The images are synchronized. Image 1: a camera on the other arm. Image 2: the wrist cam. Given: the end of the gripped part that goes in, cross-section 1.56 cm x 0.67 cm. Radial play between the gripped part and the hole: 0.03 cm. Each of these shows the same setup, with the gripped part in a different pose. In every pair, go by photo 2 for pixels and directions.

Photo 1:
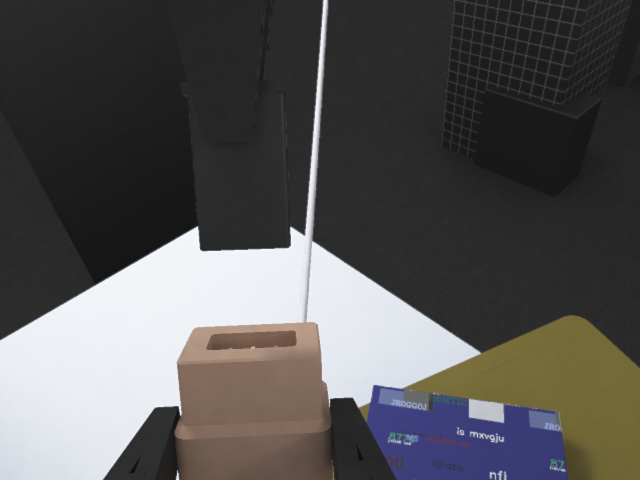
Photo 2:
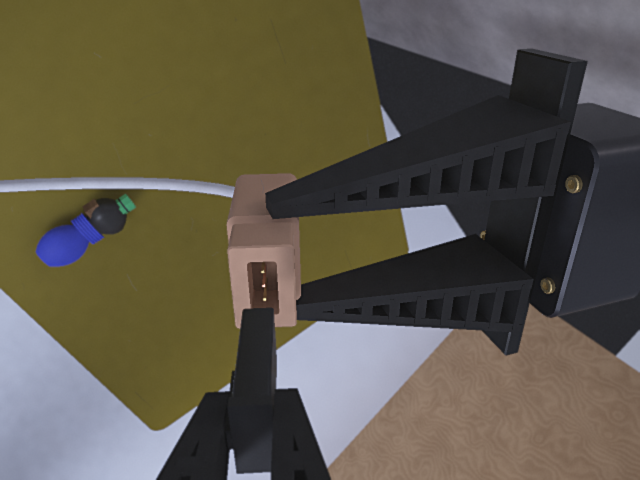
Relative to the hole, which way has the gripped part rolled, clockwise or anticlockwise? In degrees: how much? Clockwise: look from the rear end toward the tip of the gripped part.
0 deg
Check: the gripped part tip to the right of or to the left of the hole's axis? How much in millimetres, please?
0.0 mm
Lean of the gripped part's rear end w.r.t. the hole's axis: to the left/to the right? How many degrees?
0 deg
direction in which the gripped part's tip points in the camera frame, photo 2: [-0.06, -0.49, 0.87]

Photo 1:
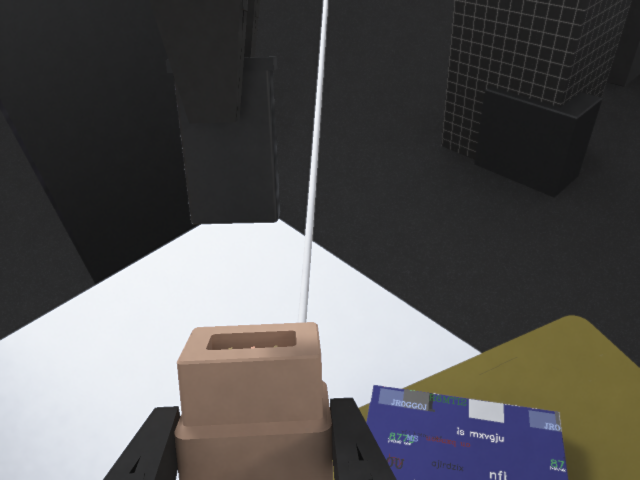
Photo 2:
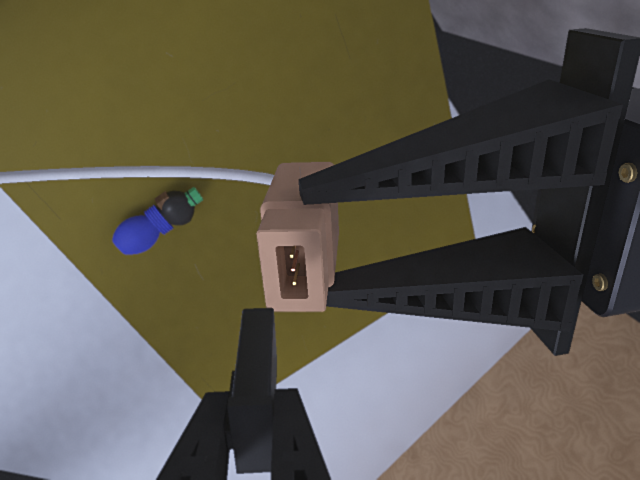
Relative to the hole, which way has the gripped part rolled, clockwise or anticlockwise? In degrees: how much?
clockwise, 3 deg
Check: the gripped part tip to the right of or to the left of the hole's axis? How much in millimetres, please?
left, 3.6 mm
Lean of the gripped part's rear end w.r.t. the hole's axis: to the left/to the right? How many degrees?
right, 8 deg
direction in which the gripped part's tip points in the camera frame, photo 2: [-0.06, -0.49, 0.87]

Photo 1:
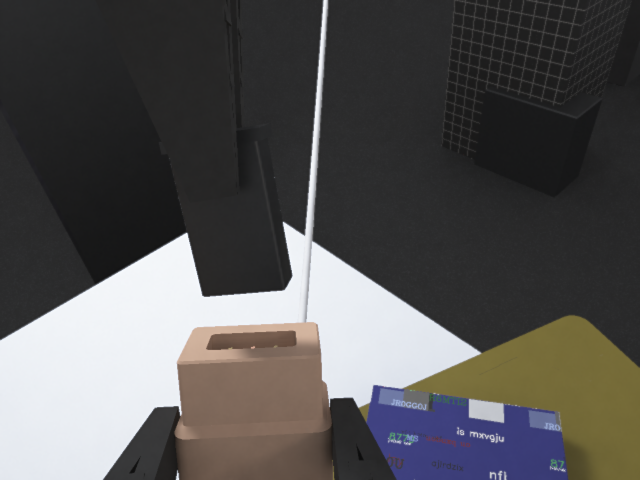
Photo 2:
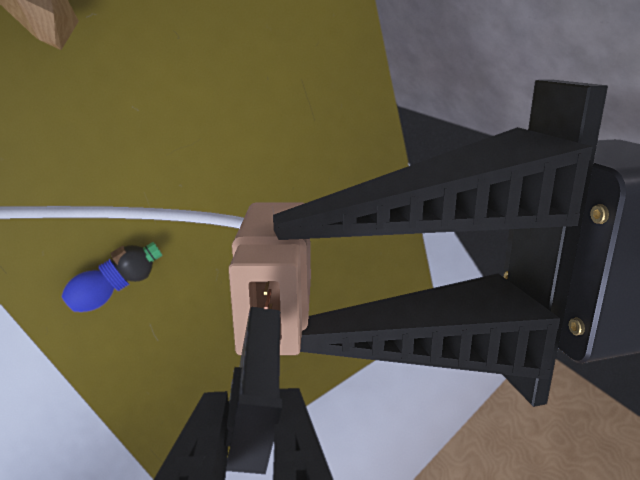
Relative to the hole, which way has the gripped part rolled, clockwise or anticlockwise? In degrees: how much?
clockwise, 12 deg
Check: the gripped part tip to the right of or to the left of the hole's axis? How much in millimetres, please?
0.0 mm
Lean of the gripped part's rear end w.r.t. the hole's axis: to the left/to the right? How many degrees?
right, 6 deg
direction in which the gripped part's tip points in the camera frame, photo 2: [-0.06, -0.49, 0.87]

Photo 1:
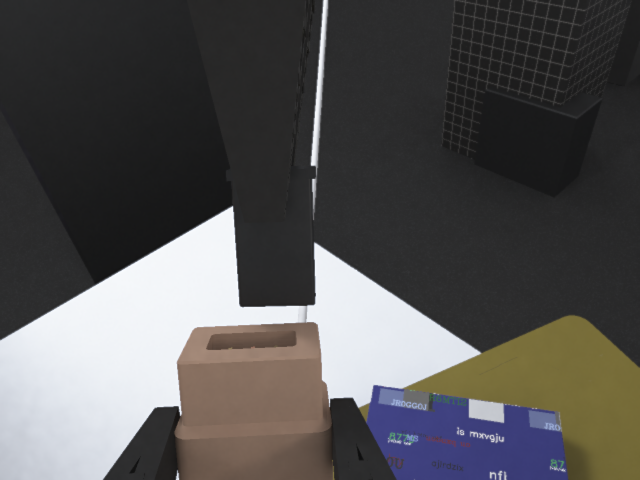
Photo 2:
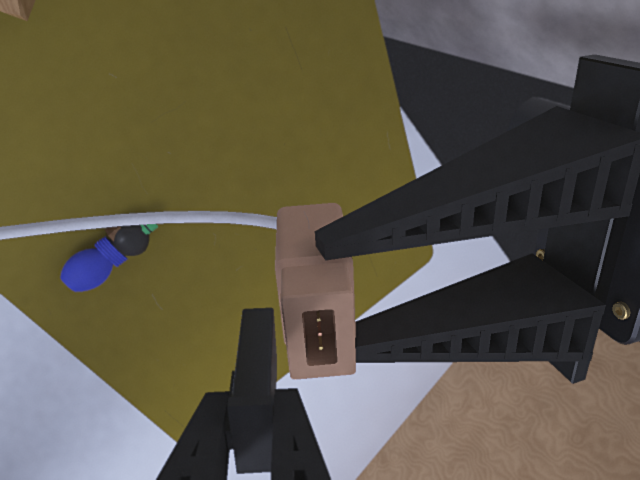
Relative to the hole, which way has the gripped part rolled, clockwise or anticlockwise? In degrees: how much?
clockwise, 3 deg
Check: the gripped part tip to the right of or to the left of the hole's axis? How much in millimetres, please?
left, 13.4 mm
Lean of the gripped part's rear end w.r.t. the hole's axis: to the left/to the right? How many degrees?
0 deg
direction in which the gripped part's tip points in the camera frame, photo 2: [-0.06, -0.49, 0.87]
